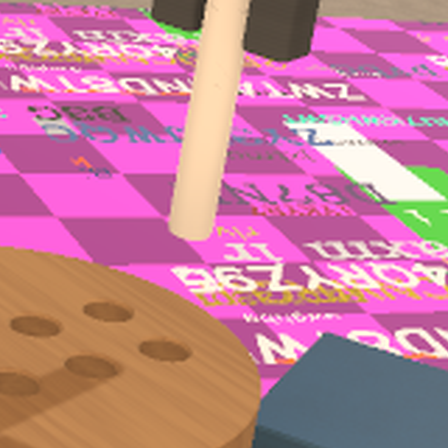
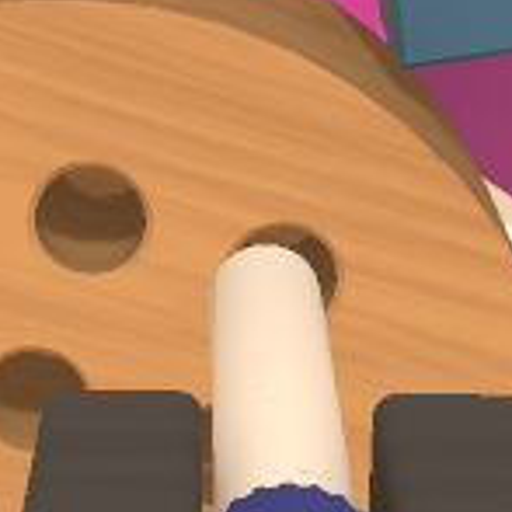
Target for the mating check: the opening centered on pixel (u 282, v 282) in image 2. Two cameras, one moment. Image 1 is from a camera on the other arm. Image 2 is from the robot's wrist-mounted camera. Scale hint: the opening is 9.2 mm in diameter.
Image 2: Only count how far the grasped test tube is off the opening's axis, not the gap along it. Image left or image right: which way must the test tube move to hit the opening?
Image right
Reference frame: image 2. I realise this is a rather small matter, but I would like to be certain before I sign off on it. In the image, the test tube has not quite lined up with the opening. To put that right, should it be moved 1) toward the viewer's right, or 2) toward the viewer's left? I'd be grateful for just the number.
1
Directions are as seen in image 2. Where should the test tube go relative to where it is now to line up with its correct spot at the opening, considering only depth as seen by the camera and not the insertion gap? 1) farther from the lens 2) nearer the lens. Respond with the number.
1
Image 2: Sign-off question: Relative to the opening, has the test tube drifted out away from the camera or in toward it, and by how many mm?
In toward the camera, 6 mm
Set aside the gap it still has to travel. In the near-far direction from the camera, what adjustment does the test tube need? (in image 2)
Move it farther from the camera.
